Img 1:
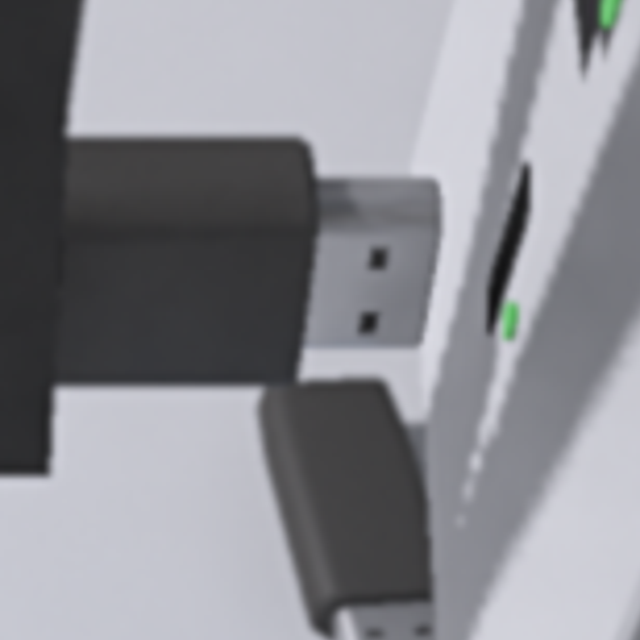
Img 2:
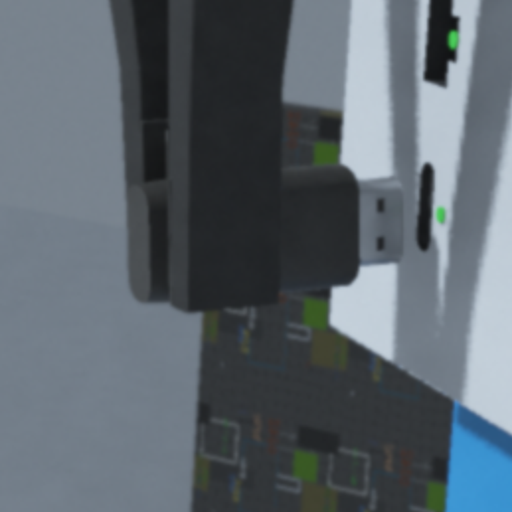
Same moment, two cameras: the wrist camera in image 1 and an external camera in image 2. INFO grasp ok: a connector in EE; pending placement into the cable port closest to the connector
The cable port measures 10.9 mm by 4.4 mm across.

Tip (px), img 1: (428, 263)
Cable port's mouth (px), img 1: (508, 250)
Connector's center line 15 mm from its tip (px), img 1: (139, 264)
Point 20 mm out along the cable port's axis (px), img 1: (121, 211)
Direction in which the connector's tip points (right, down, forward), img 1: [1.00, 0.00, 0.00]
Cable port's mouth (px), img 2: (425, 206)
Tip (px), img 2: (395, 219)
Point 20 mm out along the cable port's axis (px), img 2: (270, 207)
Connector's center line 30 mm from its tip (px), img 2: (165, 241)
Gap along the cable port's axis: 3.8 mm
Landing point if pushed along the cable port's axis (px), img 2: (424, 219)
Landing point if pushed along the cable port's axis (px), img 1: (501, 271)
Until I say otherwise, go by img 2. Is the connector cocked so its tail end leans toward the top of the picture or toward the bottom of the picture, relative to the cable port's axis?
Down
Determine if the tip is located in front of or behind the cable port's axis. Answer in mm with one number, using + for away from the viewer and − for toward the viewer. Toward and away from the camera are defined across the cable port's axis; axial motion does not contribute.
0.3
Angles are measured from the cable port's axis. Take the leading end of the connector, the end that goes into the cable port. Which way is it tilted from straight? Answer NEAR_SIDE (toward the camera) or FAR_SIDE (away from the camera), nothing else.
FAR_SIDE
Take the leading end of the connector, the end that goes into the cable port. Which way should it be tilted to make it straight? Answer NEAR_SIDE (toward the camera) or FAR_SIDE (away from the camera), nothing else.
NEAR_SIDE
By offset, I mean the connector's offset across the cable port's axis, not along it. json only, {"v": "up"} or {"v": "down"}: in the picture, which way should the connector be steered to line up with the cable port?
{"v": "up"}
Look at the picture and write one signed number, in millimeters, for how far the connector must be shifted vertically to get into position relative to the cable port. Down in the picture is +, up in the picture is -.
-1.5 mm
